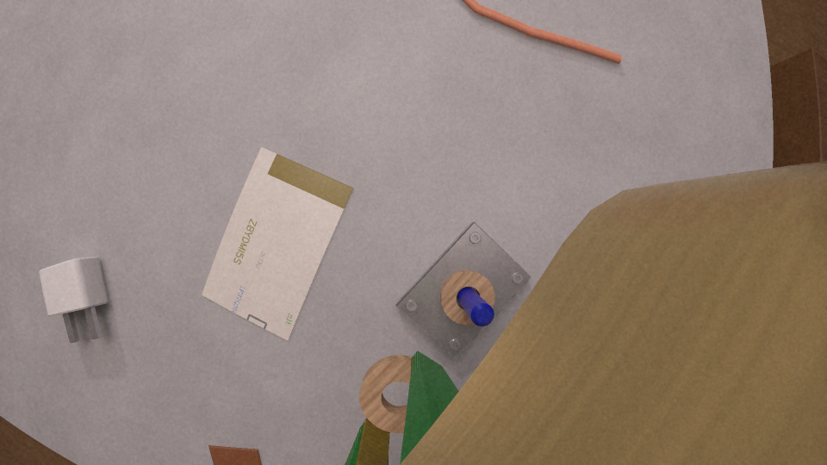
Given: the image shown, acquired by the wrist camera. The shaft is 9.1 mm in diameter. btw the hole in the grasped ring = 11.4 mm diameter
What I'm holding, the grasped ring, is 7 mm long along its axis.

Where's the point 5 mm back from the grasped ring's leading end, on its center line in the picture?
(399, 396)

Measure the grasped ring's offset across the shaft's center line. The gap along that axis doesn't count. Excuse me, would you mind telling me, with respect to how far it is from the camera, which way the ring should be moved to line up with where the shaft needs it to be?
Nearer the camera

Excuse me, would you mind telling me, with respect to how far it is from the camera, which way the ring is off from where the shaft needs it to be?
Too far from the camera

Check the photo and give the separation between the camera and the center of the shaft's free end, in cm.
15.8 cm

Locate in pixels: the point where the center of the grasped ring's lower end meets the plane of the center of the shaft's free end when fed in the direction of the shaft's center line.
(400, 369)

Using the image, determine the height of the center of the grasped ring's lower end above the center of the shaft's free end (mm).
21.2

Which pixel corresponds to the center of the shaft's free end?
(483, 315)

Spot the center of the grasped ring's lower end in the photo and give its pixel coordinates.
(399, 390)

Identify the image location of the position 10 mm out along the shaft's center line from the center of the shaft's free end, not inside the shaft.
(488, 321)

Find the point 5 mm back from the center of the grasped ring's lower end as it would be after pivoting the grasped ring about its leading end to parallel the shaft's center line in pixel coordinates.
(399, 396)

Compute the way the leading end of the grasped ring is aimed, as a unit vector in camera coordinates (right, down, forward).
[-0.01, 0.02, 1.00]
